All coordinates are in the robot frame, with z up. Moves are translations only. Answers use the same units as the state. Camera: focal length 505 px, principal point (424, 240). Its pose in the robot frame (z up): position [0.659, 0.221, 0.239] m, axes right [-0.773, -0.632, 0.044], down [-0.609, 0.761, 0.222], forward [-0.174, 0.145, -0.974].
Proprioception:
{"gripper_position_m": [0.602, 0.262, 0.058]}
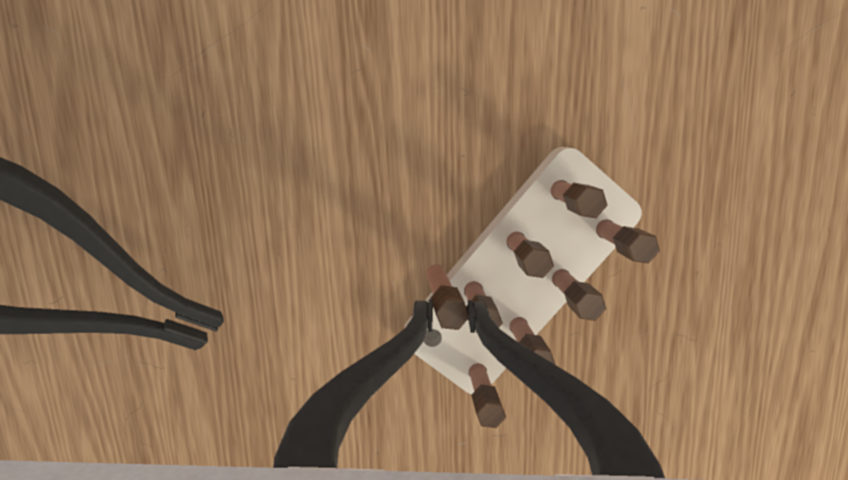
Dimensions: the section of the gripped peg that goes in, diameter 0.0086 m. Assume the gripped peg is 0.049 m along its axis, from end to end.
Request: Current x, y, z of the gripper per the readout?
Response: [0.602, 0.262, 0.058]
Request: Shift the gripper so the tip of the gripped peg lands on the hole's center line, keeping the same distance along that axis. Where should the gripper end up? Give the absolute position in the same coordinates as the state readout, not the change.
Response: [0.581, 0.289, 0.058]
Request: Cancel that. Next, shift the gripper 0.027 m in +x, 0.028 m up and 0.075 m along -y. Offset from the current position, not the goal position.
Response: [0.027, -0.075, 0.028]
